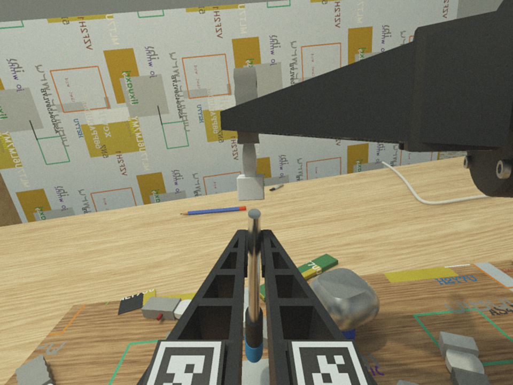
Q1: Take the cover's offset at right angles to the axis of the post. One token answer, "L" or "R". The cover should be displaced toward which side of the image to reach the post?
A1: R

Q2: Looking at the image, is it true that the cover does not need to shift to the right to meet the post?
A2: No

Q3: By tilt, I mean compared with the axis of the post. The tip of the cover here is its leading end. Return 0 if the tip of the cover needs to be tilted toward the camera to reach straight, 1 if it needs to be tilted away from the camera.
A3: 1

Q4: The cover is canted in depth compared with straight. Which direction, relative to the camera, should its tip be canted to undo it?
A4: Away from the camera

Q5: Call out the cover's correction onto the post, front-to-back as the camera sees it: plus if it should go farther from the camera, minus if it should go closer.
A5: -3.0 mm

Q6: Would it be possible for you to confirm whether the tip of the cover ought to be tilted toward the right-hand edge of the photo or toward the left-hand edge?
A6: It ought to be tilted toward the left-hand edge.

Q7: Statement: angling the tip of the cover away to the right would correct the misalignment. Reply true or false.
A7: false
